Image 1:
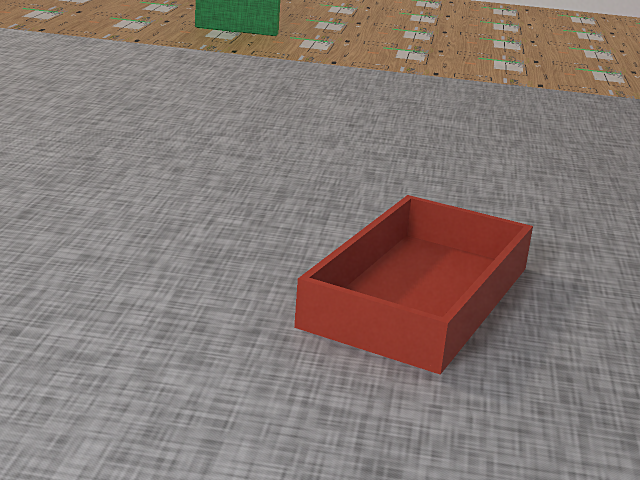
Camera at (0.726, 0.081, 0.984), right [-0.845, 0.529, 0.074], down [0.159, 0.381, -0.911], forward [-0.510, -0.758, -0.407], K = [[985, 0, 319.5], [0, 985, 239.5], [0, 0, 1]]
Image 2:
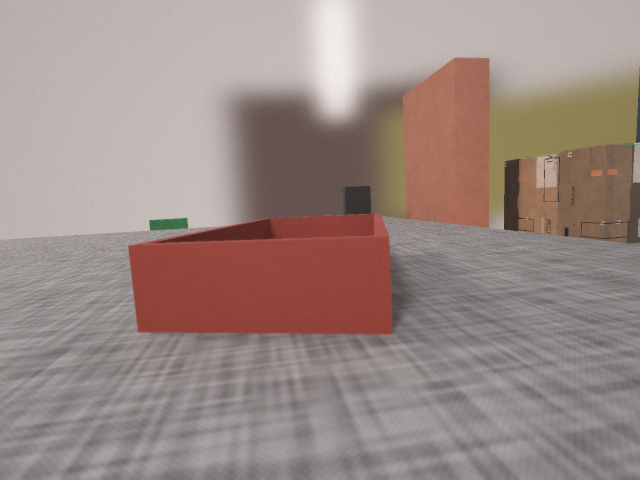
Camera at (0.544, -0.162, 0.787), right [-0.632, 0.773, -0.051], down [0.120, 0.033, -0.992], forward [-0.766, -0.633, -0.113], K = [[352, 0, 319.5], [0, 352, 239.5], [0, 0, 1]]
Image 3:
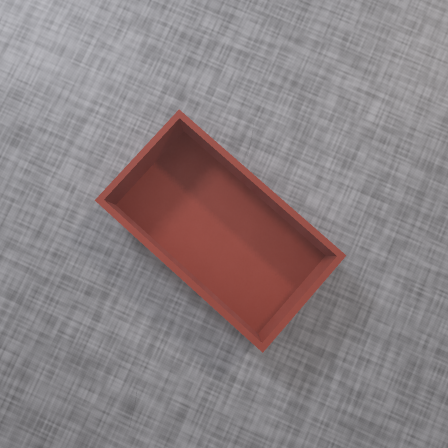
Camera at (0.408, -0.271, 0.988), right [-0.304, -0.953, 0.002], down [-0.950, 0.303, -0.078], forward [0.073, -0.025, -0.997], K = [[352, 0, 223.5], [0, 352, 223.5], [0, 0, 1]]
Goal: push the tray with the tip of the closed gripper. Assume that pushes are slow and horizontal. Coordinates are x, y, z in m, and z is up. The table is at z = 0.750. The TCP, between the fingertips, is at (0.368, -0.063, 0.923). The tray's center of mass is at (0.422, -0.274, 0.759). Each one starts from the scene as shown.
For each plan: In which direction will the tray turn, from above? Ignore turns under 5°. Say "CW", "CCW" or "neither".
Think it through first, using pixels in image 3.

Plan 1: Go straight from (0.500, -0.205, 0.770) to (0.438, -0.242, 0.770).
Center of mass: (220, 229)
Path: (79, 144) to (162, 219)
Looking along the push, its line passes 0.019 m right of the center of mass.
Pushing on the right turns it counterclockwise.
Answer: CCW

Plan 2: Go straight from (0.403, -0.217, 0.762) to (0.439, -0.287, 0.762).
Center of mass: (220, 229)
Path: (144, 285) to (231, 198)
Looking along the push, its line passes 0.009 m left of the center of mass.
Pushing on the left turns it clockwise.
Answer: CW
